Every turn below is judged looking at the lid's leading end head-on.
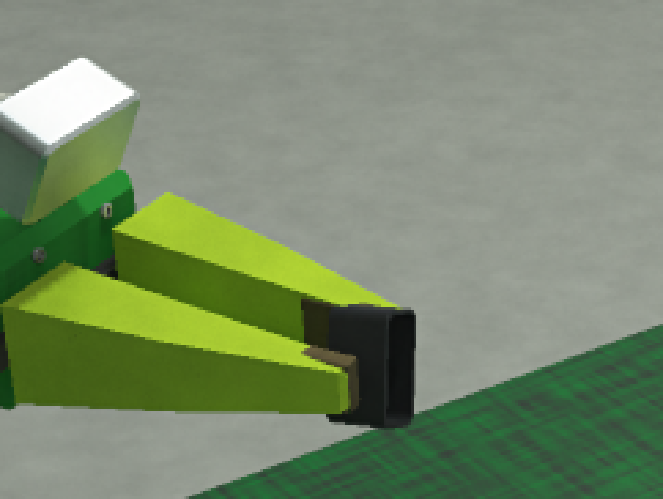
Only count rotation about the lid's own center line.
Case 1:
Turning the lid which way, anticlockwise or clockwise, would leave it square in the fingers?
Anticlockwise
